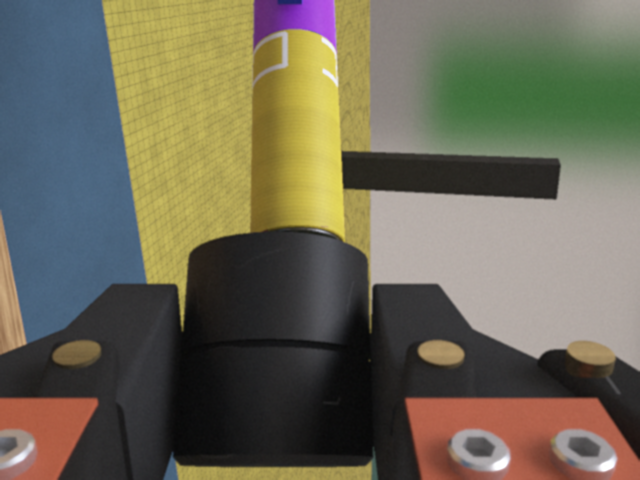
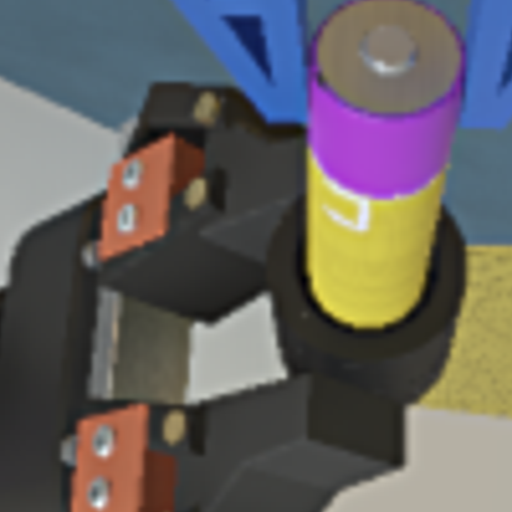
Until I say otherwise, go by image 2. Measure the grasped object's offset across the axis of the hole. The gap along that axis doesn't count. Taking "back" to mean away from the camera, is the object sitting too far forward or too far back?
too far forward

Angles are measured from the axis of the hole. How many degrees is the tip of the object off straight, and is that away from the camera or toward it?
1.5°, toward the camera
